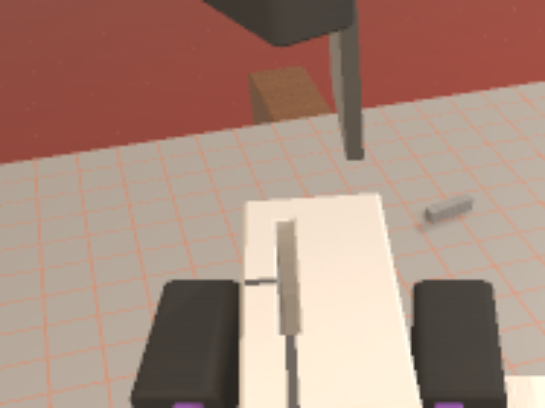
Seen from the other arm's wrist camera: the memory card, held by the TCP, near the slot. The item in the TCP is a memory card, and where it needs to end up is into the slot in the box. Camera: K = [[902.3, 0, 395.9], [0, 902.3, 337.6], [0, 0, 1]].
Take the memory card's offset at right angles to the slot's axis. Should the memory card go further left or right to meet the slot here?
left

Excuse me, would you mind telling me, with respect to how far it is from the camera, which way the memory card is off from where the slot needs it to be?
Too far from the camera

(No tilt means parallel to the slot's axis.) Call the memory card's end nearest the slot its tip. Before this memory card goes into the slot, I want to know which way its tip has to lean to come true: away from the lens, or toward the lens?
Away from the lens

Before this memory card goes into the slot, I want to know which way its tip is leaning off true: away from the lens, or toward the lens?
Toward the lens

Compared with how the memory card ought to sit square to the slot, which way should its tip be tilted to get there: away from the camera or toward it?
Away from the camera
